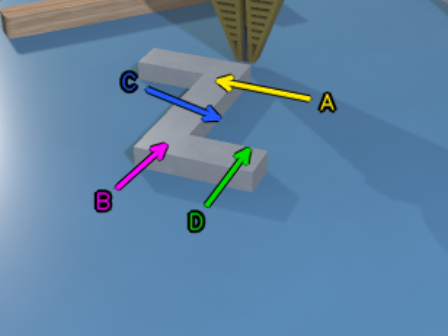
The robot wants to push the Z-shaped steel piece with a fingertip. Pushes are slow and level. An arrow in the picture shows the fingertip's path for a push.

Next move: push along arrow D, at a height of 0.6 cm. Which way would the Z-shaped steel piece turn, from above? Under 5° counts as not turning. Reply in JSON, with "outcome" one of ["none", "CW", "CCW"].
{"outcome": "CCW"}

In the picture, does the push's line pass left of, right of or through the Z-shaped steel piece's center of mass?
Right of it

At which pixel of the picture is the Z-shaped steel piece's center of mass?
(197, 111)

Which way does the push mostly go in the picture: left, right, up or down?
up

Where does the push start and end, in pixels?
From (207, 204) to (248, 150)
